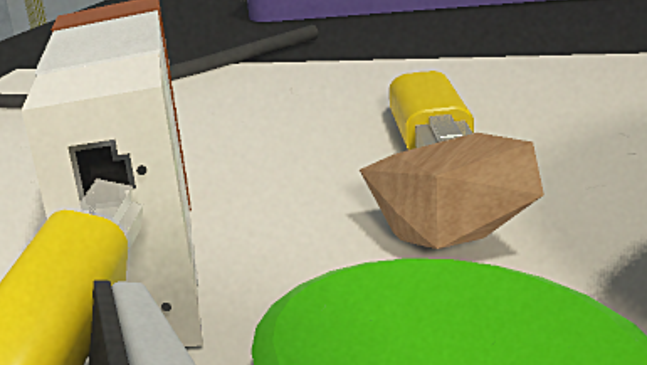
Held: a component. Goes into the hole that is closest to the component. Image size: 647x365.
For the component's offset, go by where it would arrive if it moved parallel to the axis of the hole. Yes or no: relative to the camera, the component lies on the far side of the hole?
Yes
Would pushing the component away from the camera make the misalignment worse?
Yes
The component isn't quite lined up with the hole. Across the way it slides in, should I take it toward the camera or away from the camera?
toward
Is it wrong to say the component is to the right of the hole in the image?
No
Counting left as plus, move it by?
3.5 mm
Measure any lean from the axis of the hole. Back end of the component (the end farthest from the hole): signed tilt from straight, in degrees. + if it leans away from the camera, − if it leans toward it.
5°
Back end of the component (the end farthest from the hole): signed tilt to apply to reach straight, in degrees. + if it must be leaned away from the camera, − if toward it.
-5°
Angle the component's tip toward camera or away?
away
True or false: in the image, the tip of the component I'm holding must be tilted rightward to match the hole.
False
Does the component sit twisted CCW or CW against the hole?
It sits twisted 14° CW.
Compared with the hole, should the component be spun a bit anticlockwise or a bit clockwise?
anticlockwise
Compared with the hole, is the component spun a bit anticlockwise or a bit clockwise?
clockwise
